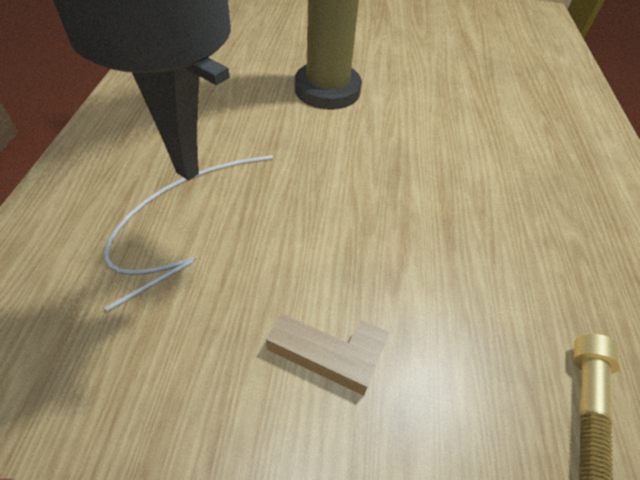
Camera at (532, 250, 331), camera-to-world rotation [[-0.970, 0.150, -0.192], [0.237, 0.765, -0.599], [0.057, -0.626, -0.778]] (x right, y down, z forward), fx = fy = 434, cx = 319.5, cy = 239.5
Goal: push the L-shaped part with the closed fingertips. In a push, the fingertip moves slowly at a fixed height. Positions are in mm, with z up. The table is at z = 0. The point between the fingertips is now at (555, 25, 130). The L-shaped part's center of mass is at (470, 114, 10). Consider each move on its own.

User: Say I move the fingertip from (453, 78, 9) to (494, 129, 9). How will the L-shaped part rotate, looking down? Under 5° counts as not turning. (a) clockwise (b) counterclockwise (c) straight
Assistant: b

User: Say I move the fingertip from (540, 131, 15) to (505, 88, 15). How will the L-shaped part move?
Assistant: It slides, and turns clockwise by about 20° (seen from above).

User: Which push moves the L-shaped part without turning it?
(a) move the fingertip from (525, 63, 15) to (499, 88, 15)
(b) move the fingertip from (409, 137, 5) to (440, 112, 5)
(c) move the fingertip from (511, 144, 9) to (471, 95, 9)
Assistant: (a)

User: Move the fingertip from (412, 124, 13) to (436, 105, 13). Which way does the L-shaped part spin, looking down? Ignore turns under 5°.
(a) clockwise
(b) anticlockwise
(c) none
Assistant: b

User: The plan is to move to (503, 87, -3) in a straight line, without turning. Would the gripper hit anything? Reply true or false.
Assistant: true

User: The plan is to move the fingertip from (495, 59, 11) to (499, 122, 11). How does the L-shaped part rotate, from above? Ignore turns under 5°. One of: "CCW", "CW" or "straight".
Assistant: CCW

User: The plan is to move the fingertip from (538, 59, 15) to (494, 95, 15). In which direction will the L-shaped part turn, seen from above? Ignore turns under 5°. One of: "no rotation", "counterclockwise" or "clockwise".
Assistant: no rotation

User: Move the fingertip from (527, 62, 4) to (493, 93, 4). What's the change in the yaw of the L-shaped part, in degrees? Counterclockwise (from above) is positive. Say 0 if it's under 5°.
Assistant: 0

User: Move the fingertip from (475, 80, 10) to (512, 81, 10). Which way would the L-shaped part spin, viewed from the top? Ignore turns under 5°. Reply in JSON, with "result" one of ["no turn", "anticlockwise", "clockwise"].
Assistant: {"result": "anticlockwise"}

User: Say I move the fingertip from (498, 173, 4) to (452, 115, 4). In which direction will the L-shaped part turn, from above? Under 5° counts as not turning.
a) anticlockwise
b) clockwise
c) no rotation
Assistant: a

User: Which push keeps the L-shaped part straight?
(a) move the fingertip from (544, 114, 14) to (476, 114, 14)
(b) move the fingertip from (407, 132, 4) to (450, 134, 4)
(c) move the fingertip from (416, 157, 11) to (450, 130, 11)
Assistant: (c)
